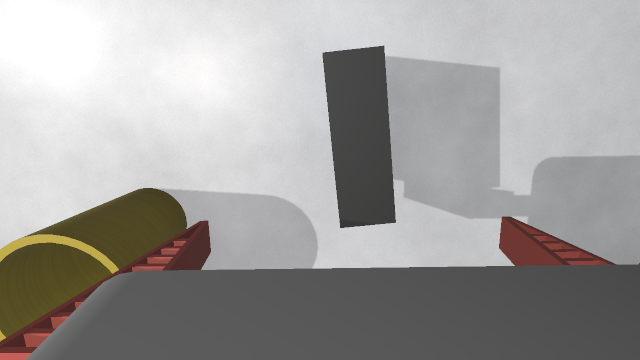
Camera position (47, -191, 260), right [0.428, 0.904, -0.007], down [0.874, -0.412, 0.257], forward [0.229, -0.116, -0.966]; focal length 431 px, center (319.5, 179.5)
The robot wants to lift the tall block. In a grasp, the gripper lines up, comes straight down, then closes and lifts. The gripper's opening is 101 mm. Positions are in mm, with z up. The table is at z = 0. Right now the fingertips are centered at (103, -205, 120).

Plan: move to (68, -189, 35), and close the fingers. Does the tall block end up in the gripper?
Yes.

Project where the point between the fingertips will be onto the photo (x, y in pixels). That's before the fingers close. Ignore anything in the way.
(344, 100)

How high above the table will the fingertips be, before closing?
35 mm

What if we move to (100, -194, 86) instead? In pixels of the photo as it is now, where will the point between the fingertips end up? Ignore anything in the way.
(370, 186)

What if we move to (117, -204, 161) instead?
(391, 336)

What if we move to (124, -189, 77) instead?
(399, 224)

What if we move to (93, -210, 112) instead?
(330, 208)

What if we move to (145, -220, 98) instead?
(361, 312)

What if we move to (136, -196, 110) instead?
(410, 286)
